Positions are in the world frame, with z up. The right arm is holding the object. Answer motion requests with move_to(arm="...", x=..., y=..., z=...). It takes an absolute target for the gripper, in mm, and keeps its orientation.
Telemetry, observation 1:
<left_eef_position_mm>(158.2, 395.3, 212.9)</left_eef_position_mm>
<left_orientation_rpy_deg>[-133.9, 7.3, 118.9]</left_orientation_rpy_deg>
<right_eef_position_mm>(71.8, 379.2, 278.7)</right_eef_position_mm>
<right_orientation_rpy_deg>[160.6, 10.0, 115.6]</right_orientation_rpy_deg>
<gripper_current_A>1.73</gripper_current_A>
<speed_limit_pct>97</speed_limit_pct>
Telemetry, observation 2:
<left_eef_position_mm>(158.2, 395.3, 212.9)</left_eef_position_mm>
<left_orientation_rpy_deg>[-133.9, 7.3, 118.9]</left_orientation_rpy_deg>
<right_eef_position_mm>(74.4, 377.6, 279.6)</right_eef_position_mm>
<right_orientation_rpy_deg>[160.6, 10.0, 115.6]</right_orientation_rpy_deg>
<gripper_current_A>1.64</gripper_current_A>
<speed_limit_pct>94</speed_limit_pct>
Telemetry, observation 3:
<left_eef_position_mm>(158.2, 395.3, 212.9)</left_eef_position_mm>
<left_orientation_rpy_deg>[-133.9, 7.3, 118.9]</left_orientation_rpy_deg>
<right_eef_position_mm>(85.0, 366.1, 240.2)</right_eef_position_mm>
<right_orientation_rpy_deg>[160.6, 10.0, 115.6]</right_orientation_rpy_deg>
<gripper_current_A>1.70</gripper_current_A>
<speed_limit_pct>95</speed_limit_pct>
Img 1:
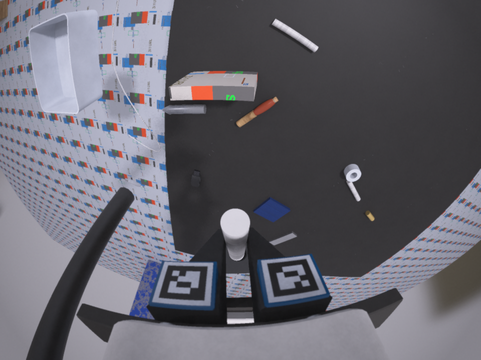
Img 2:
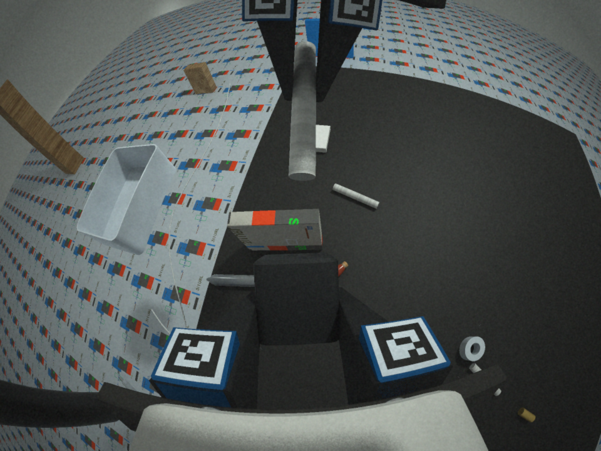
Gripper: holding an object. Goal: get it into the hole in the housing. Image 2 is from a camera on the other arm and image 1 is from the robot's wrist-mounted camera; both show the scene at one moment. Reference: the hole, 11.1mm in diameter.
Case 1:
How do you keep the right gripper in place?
move_to(arm="right", x=85.0, y=366.1, z=240.2)

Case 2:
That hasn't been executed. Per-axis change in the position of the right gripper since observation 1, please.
(13.2, -13.1, -38.5)
